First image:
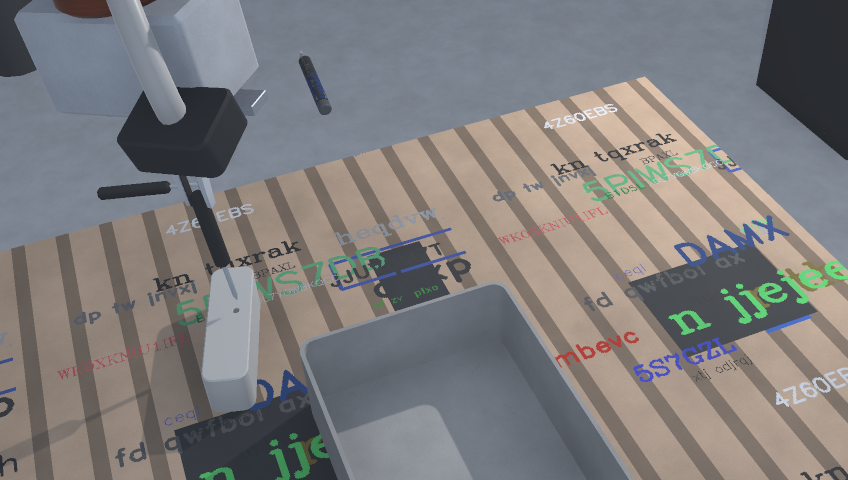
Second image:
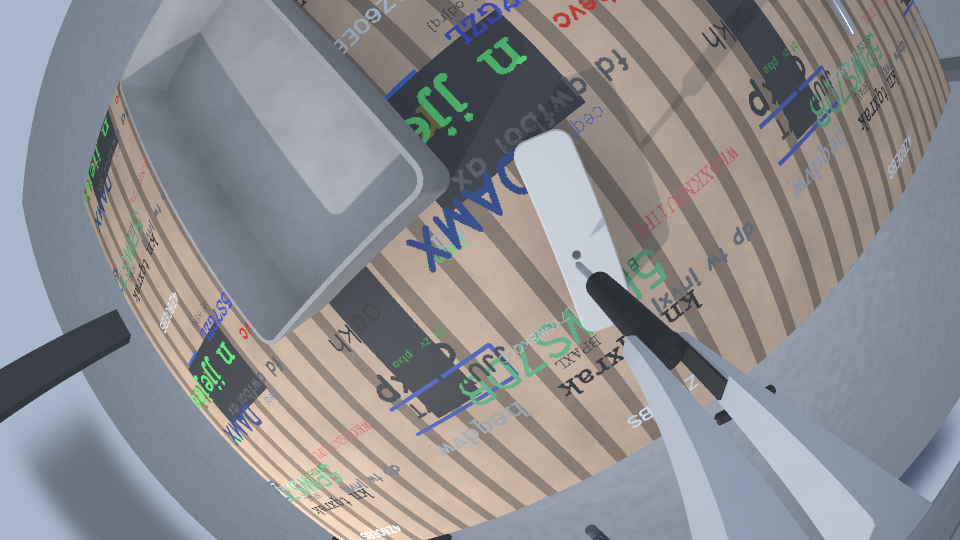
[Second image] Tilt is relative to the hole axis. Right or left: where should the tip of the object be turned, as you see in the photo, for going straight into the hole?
right

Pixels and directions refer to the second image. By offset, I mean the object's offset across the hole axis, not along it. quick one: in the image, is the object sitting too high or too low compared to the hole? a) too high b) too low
b

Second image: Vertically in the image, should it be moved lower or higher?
Higher

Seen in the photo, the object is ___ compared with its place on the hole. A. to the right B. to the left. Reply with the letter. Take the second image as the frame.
B

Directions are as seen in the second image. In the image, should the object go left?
No
